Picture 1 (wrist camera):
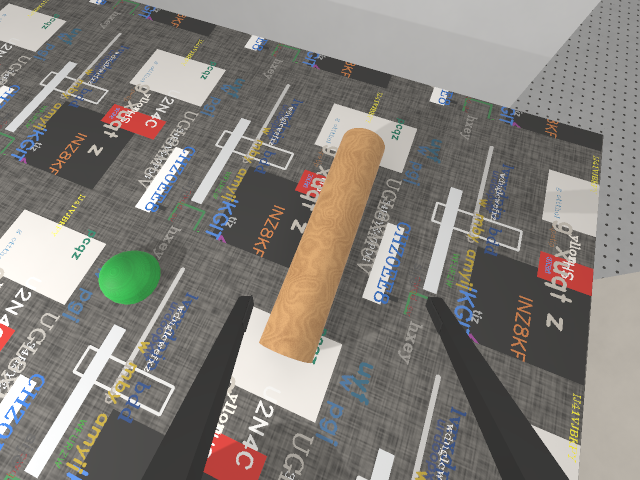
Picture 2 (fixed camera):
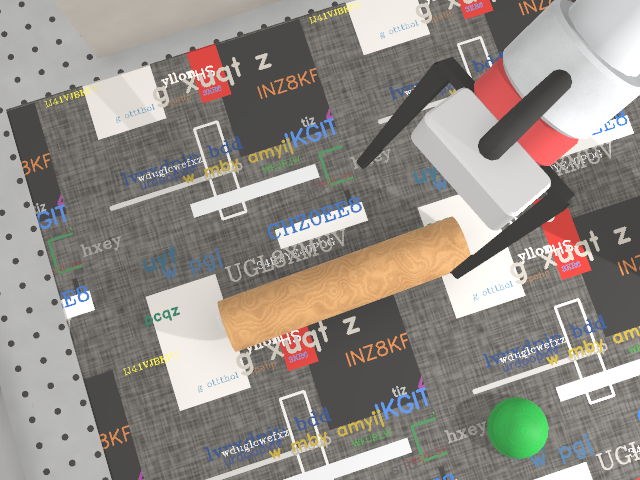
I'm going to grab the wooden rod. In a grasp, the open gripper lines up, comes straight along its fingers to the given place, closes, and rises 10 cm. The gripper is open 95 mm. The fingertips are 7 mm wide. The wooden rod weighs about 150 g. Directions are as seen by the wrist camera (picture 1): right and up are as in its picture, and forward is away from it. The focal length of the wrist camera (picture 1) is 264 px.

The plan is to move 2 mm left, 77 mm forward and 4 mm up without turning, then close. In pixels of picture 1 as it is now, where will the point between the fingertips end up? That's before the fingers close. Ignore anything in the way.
(330, 274)

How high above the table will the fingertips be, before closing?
7 mm

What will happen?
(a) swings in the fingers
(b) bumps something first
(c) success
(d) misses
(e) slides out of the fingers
c
